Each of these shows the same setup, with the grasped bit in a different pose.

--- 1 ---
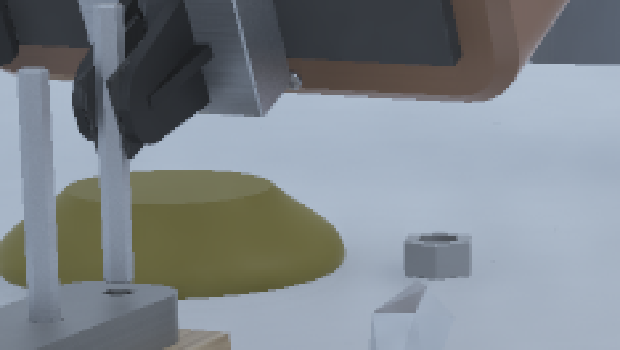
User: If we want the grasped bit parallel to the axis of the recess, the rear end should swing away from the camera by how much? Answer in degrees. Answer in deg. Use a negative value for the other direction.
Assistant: 0
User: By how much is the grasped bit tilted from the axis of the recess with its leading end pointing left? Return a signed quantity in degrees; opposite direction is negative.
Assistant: 0
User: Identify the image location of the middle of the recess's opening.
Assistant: (119, 291)
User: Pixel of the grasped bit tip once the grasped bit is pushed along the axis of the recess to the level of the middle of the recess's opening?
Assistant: (119, 291)

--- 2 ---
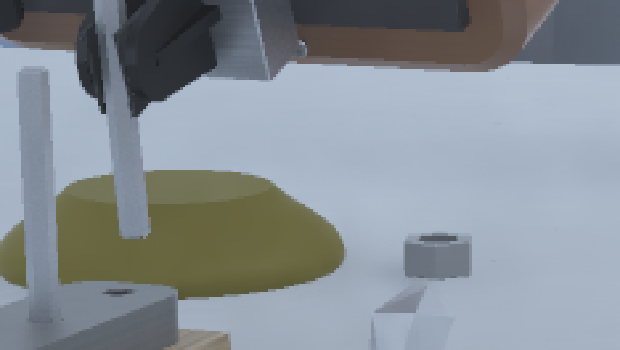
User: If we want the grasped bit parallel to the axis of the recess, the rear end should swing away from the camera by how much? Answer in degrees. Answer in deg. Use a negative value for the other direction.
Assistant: +1
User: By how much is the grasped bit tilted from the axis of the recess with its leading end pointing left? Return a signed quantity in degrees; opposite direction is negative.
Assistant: -4
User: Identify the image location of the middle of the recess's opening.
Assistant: (119, 291)
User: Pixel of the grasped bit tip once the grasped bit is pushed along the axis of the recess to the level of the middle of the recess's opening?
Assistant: (138, 293)

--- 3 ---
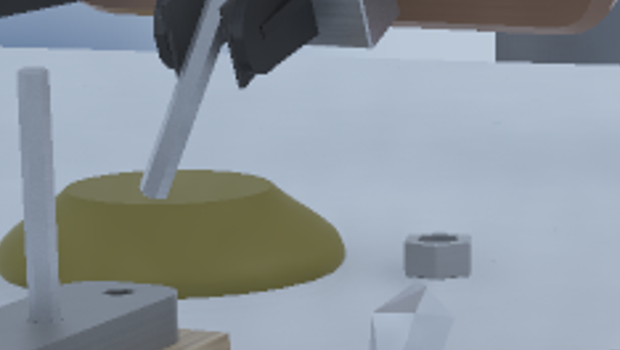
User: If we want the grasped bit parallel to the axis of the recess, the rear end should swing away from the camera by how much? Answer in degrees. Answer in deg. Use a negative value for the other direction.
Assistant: +12
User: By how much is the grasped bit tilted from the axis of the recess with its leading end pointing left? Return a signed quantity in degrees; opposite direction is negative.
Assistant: +20
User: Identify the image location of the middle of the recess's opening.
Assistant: (119, 291)
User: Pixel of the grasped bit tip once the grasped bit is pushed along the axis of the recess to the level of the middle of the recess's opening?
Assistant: (155, 288)

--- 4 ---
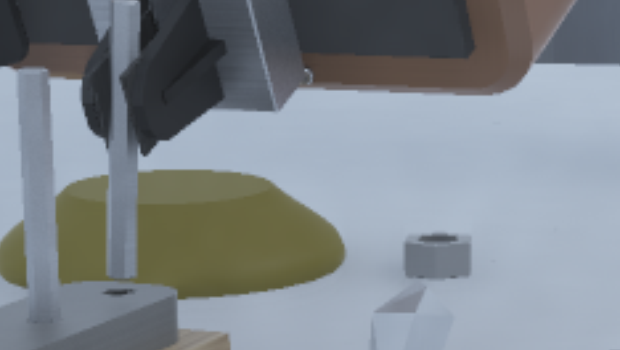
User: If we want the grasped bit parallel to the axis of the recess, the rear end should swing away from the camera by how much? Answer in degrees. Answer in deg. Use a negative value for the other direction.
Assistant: +2
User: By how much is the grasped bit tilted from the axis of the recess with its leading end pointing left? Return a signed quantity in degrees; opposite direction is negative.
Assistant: +3
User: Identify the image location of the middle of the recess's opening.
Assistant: (119, 291)
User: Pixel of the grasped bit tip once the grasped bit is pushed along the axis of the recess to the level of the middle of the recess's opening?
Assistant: (122, 294)

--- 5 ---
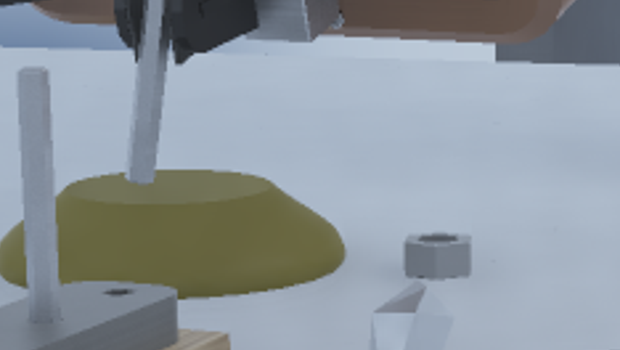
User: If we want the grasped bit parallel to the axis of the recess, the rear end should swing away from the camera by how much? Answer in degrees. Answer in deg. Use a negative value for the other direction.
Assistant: +5
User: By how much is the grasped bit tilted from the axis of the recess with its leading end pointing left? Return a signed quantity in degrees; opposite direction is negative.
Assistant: +8
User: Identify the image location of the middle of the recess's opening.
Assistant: (119, 291)
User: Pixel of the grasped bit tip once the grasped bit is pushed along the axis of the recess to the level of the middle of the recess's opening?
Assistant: (143, 283)

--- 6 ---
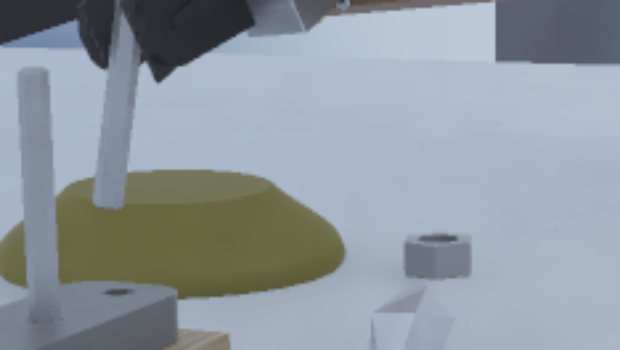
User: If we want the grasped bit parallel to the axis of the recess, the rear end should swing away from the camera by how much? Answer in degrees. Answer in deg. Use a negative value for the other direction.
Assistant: +6
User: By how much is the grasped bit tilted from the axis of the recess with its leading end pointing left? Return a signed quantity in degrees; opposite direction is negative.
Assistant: +9
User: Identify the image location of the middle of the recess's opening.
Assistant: (119, 291)
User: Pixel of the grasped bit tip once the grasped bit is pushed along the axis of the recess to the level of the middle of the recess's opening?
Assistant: (111, 295)

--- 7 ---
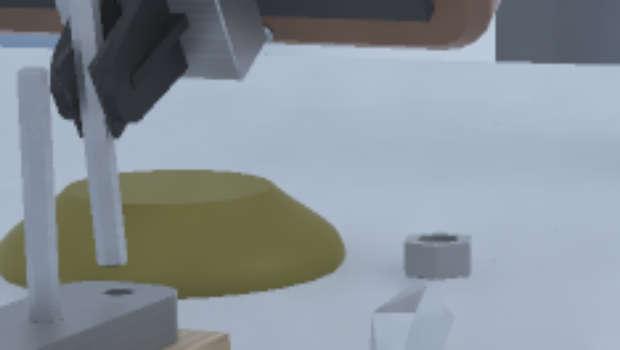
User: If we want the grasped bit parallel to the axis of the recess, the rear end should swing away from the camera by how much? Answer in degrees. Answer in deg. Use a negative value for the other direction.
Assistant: -2
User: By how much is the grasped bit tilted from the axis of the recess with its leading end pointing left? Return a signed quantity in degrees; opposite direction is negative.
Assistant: -4
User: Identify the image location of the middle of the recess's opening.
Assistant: (119, 291)
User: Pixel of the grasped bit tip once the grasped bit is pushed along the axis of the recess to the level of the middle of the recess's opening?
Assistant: (113, 289)
